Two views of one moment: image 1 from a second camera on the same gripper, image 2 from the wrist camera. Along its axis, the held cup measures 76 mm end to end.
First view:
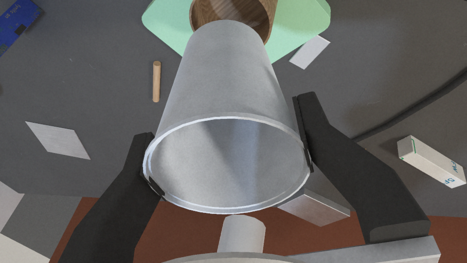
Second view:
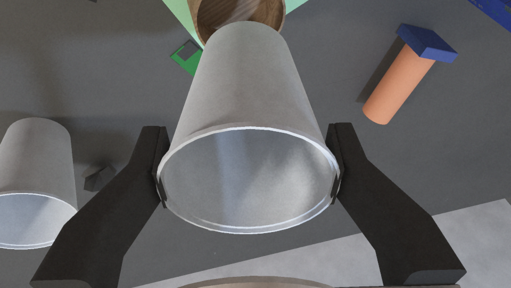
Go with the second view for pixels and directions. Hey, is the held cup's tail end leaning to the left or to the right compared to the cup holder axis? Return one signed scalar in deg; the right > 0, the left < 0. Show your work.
Tip at (246,60)
50 mm back along its center line: (247,135)
If it were straight, that would be at (276,132)
The difference has a component of 27.3 px to the left
At about 2.5 px/mm, that's 27.3 / 2.5 = 10.9 mm
Its tail end leans asin(10.9 / 50) = 13° that way, so its tip points to the right
=> -13

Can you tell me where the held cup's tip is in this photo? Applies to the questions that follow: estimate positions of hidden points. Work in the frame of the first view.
(225,55)

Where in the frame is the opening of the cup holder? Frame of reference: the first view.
(229,23)

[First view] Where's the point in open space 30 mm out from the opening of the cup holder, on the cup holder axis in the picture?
(219,55)

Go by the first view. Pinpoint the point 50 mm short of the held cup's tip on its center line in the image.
(226,124)

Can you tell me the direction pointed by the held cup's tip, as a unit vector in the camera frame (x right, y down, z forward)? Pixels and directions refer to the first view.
[-0.03, -0.75, 0.66]

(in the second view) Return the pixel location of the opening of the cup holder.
(241,19)

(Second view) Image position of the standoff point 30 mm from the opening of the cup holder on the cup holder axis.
(255,49)

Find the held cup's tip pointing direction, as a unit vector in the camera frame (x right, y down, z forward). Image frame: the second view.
[-0.03, -0.75, 0.66]

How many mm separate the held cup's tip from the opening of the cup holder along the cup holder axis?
34.3 mm

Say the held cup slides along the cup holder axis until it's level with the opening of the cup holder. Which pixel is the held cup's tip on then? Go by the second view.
(231,24)

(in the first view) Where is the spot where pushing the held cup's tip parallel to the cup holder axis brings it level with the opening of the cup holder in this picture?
(237,18)

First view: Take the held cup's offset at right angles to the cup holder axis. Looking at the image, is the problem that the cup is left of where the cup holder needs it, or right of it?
It's right of it.

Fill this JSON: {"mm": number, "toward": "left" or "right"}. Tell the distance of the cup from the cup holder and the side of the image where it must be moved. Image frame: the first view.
{"mm": 3.3, "toward": "left"}
